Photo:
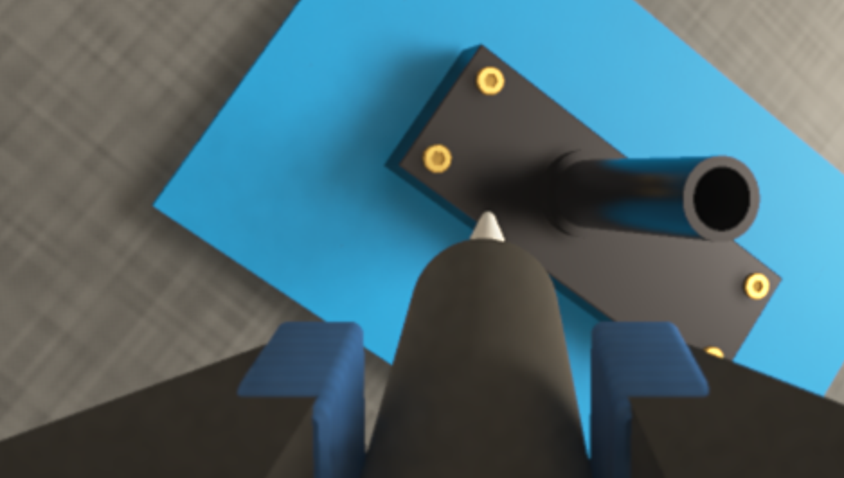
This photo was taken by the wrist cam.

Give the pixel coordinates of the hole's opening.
[722, 198]
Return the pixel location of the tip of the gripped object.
[487, 218]
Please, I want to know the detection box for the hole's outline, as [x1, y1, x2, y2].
[692, 166, 750, 231]
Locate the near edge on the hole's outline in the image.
[692, 196]
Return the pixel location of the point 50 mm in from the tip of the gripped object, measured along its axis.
[484, 297]
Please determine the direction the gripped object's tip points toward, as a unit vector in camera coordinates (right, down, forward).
[0.00, -0.17, 0.99]
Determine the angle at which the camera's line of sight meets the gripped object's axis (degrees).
10°
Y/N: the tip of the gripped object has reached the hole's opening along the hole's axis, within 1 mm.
Yes
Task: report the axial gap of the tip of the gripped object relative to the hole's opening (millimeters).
0.5 mm
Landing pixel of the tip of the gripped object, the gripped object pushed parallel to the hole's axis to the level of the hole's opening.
[486, 218]
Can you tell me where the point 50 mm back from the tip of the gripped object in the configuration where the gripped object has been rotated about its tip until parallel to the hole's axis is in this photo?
[628, 233]
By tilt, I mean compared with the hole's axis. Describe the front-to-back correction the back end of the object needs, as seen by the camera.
Leaning away from the camera
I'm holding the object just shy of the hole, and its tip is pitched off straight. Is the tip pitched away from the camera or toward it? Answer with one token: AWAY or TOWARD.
AWAY
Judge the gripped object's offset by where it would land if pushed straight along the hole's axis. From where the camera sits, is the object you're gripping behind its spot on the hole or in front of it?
In front
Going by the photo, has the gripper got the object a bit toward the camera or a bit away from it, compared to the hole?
A bit toward the camera, 40.5 mm.
